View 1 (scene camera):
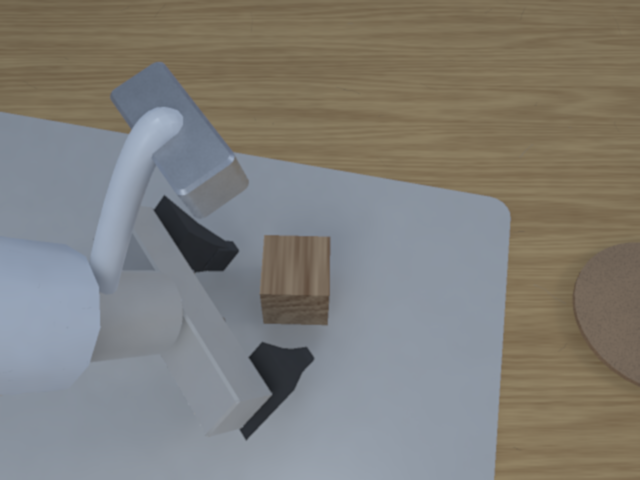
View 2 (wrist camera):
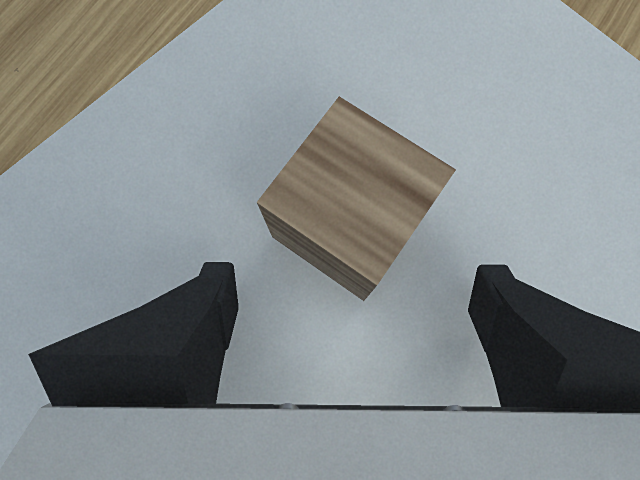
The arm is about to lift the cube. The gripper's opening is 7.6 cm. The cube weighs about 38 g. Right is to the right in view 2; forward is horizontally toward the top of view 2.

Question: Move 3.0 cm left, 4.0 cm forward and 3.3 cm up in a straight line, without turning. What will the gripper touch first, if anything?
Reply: The cube
